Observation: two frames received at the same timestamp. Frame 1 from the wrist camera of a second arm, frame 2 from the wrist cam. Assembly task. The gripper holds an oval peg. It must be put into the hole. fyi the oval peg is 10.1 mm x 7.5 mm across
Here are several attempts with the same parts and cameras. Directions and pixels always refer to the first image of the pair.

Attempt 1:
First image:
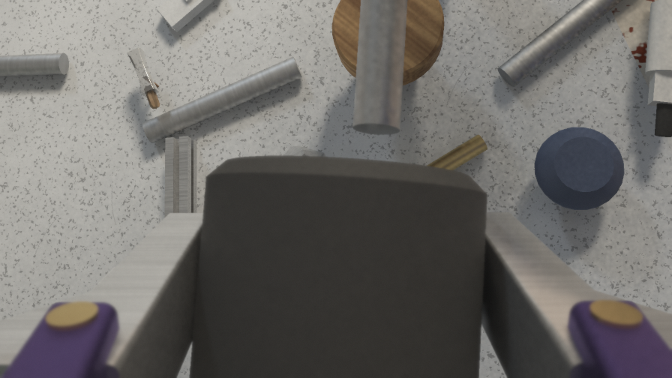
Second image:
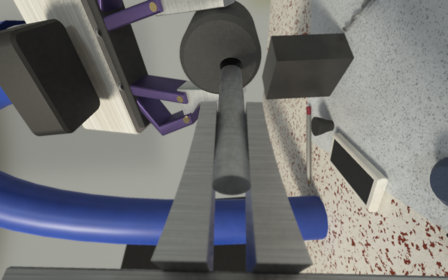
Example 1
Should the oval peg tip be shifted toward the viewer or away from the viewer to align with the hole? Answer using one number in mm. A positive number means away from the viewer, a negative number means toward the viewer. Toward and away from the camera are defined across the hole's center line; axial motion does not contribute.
0

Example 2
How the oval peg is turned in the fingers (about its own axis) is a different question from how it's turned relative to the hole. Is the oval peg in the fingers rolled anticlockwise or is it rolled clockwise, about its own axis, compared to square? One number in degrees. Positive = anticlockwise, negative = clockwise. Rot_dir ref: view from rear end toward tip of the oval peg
0

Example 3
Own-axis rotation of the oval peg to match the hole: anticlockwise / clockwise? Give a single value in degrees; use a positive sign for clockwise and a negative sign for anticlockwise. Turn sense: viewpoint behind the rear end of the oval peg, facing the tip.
0
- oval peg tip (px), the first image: (376, 129)
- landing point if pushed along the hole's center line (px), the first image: (373, 177)

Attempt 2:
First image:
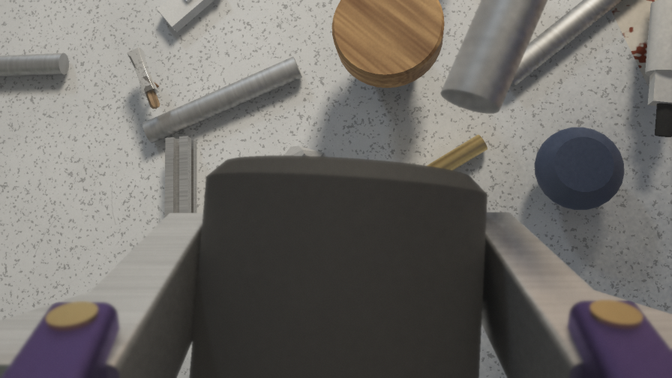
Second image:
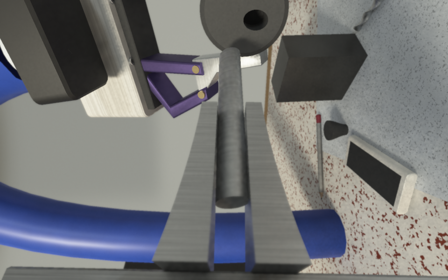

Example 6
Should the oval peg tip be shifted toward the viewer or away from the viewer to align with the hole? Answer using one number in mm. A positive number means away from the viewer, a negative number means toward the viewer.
12

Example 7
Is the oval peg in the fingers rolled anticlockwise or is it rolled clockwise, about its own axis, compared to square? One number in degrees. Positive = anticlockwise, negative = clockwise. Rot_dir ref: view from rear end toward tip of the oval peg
30

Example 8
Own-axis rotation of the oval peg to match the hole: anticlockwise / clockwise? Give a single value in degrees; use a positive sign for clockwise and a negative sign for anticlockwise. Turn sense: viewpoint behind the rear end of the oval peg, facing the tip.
30
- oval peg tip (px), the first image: (469, 101)
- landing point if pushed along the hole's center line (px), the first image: (465, 173)

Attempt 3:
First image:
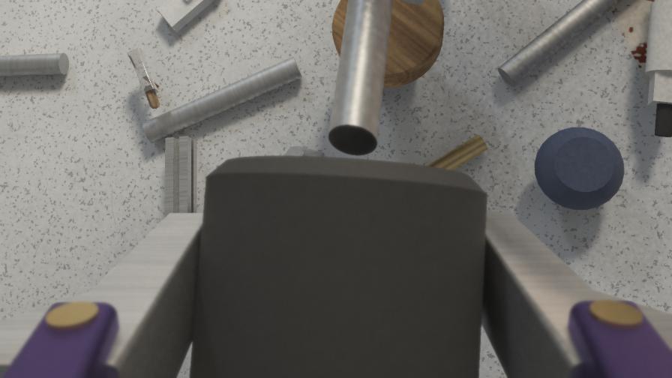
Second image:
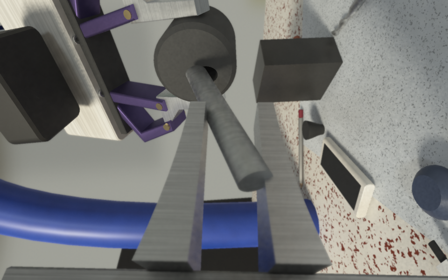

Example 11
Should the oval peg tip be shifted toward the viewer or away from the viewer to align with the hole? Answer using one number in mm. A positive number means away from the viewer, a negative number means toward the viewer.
4

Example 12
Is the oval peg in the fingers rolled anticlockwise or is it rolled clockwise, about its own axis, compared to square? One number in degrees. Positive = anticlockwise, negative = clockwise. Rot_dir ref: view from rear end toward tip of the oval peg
0

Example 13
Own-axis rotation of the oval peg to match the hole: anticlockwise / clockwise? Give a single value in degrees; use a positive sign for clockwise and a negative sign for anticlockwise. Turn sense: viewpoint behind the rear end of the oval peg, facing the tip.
0
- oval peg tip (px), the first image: (352, 140)
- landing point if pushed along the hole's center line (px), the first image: (350, 173)

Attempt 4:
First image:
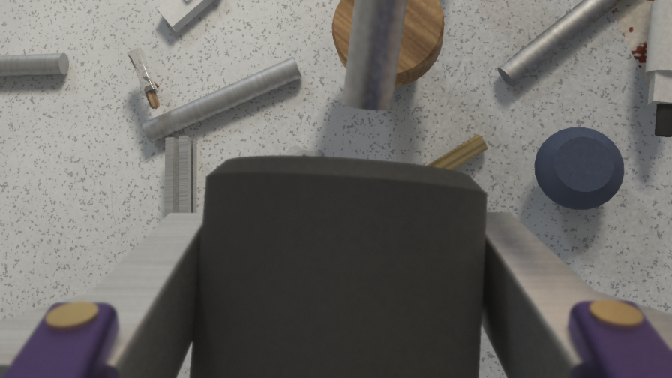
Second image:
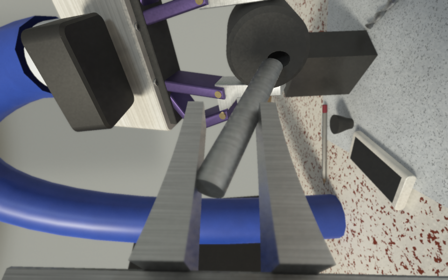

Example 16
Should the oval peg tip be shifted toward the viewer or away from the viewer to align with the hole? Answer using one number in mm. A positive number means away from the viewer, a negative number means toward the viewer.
5

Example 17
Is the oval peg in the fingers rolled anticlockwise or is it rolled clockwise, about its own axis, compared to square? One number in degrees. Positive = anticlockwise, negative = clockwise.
1

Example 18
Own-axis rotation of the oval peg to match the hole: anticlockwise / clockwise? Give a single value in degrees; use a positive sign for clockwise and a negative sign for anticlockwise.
0
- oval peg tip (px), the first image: (366, 104)
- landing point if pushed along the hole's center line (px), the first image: (362, 173)
